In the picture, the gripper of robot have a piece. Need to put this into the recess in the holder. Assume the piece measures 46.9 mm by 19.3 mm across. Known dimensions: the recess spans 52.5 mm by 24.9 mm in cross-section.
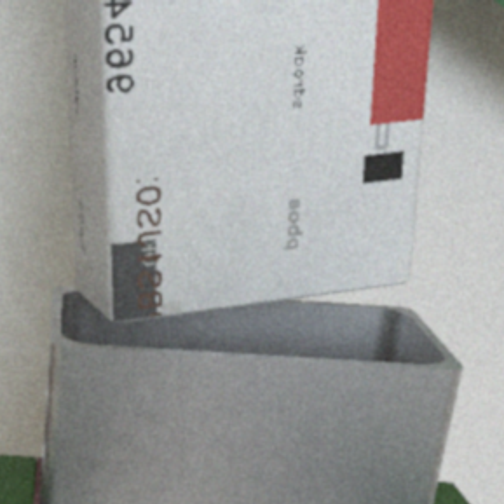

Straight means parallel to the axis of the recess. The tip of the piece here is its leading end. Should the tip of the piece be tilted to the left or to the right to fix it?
The tip should be tilted to the left.
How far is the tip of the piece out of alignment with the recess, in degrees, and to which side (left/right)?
6.1 degrees, right
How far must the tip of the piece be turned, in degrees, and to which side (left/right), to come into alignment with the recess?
6.1 degrees, left
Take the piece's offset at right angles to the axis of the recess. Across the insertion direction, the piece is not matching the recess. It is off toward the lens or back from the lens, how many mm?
Back from the lens, 10.0 mm.
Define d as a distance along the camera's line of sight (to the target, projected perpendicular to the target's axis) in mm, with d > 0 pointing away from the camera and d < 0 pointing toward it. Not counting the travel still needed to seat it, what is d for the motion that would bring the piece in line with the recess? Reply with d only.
-10.0
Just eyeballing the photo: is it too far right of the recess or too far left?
It's too far left.
